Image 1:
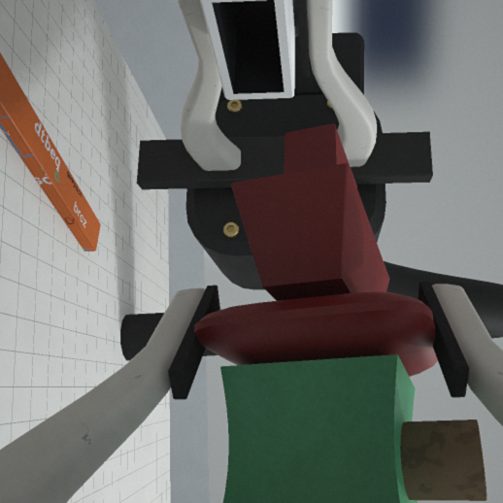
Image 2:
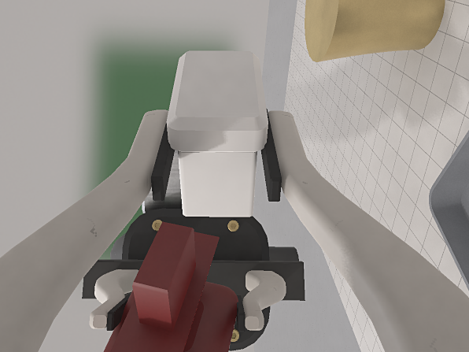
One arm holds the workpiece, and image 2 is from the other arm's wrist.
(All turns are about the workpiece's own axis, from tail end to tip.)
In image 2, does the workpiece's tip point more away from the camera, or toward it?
Toward
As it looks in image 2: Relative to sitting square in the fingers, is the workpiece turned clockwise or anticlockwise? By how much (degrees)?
14 degrees clockwise
